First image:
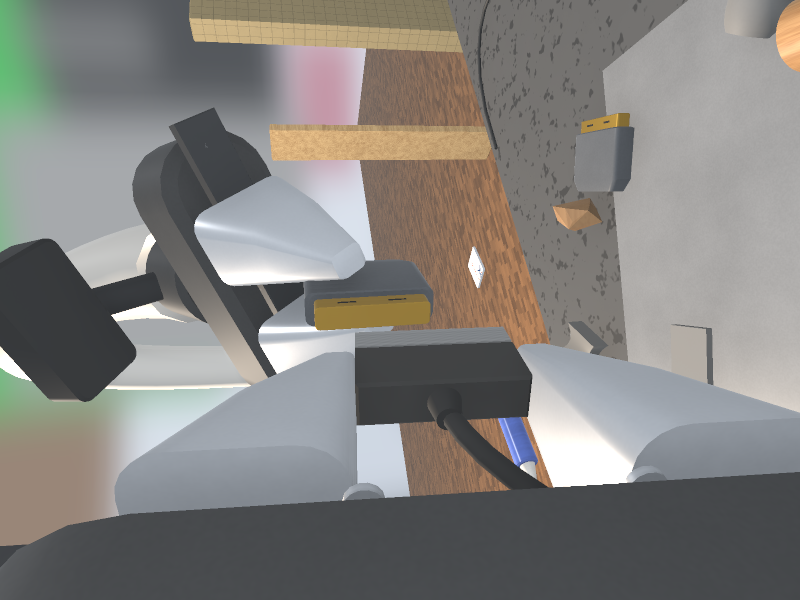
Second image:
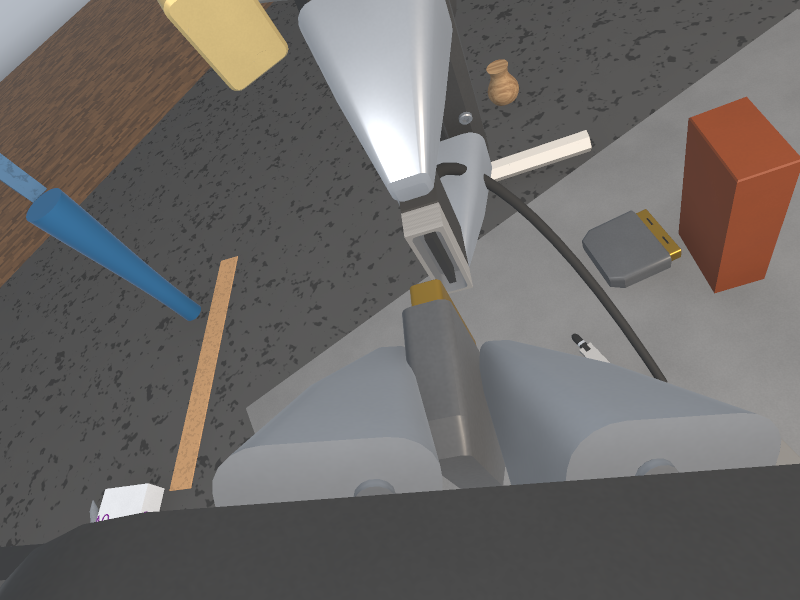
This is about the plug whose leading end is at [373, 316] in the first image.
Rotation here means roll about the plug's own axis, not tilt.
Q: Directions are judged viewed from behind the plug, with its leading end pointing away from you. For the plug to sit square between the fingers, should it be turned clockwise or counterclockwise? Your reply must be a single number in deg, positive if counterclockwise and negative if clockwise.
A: -22
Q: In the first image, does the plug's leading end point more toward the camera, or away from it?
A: toward
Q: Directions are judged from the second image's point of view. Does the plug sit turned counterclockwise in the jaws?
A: yes
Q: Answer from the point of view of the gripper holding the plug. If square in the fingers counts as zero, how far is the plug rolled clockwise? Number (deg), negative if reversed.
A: -22
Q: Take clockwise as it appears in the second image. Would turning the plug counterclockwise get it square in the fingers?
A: no
